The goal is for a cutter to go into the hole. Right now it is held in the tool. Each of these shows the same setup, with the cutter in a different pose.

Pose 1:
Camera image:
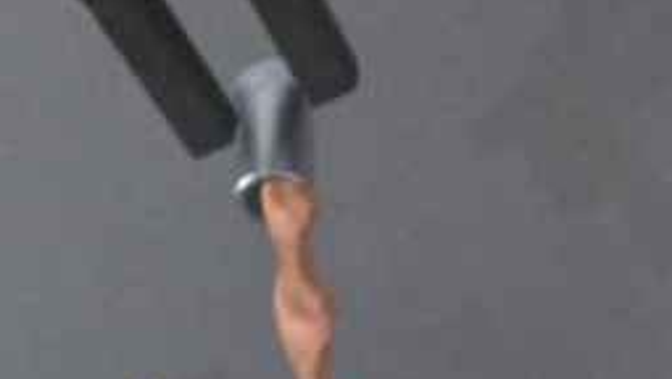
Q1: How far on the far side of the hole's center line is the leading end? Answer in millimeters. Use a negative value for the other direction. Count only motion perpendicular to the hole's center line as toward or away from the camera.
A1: -5.3
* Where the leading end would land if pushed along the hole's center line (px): [291, 179]

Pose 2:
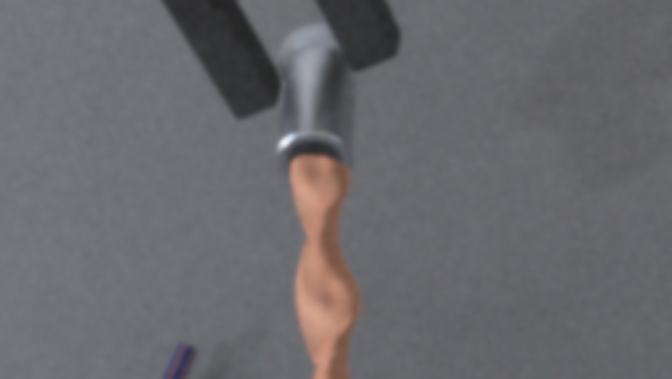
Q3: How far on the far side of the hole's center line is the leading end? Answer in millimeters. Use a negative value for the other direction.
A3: -10.3
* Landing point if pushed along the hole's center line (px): [324, 116]

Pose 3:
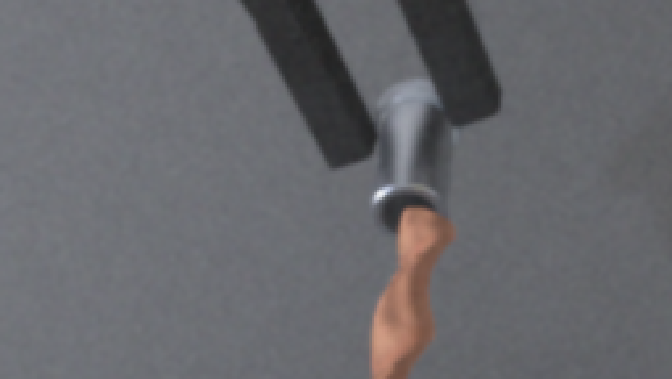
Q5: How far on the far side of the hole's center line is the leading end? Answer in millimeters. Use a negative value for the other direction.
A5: -3.1
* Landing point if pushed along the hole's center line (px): [431, 203]

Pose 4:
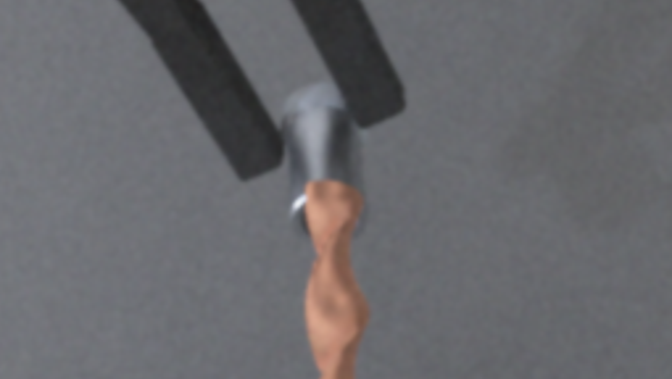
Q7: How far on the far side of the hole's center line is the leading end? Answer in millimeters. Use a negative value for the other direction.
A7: -8.7
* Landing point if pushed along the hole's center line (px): [333, 181]

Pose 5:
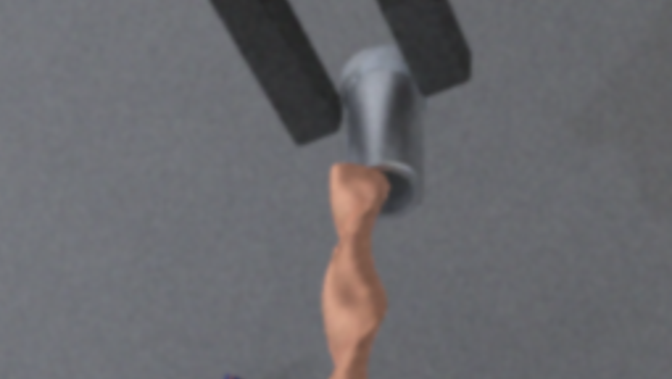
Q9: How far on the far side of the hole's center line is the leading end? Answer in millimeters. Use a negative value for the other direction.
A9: -4.4
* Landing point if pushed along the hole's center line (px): [360, 173]

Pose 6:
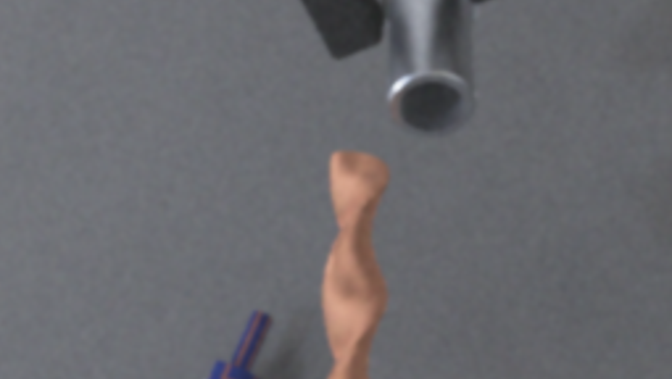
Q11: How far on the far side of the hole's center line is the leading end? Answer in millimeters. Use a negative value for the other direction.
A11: +8.5
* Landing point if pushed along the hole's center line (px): [361, 147]

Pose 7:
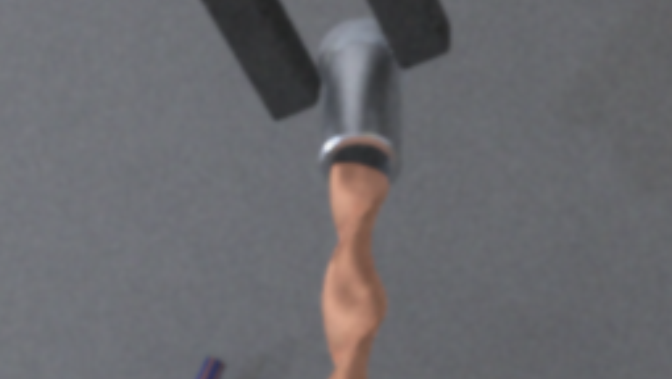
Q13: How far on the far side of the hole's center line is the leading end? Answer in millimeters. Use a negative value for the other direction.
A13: 0.0
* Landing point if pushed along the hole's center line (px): [360, 166]

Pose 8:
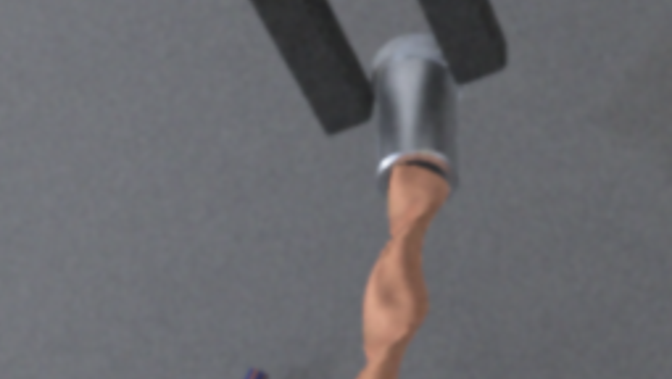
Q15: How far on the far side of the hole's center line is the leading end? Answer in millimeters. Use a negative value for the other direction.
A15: -1.6
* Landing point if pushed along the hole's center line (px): [421, 175]
